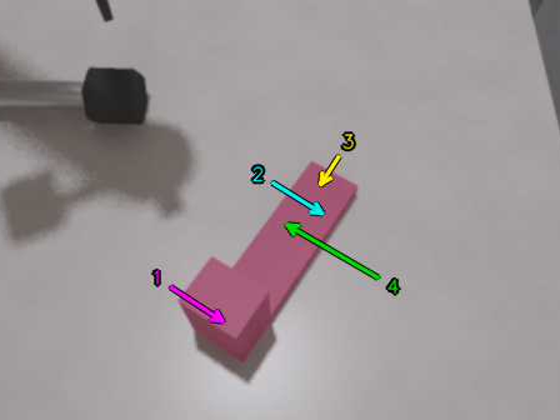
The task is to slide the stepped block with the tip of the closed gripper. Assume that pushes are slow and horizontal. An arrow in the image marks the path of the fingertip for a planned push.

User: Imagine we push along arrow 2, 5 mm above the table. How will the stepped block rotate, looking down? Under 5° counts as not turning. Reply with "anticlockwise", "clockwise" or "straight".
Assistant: clockwise
